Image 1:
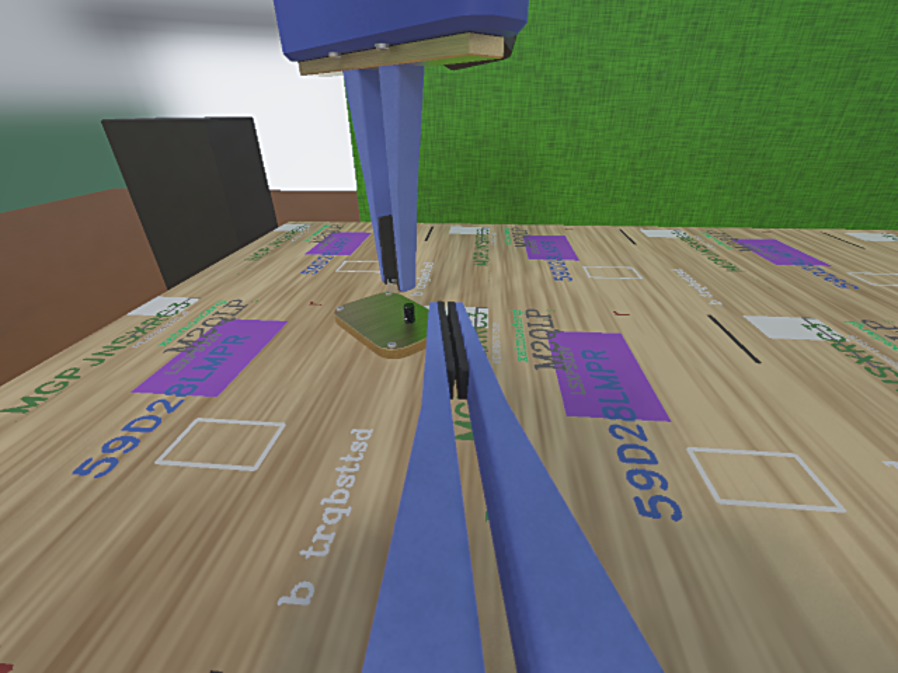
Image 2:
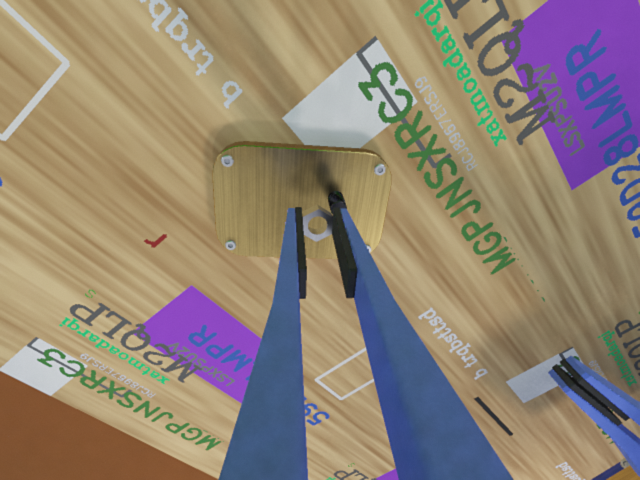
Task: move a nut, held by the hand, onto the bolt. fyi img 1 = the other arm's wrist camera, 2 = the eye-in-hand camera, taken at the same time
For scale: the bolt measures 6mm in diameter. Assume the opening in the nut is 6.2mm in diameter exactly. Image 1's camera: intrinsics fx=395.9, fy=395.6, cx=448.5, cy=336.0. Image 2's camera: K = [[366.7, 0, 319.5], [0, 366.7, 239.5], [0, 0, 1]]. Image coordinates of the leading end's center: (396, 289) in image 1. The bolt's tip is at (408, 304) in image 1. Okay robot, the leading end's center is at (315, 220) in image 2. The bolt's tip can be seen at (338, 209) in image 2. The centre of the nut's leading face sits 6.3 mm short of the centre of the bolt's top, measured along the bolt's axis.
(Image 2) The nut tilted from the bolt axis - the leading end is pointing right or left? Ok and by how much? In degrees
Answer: 4° left
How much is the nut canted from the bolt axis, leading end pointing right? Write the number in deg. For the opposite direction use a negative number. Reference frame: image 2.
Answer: -4
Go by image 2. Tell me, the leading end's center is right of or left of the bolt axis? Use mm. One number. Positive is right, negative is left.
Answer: -8
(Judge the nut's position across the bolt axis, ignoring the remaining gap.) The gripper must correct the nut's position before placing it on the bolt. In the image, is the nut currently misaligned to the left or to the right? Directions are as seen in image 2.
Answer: To the left
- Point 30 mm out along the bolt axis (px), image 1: (405, 249)
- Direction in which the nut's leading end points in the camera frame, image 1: [-0.10, 0.88, 0.47]
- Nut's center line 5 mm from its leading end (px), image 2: (317, 225)
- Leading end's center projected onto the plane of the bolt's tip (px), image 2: (314, 211)
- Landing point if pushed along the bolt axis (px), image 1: (397, 300)
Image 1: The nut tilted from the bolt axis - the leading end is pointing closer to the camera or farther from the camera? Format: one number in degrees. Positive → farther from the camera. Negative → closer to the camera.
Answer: -1
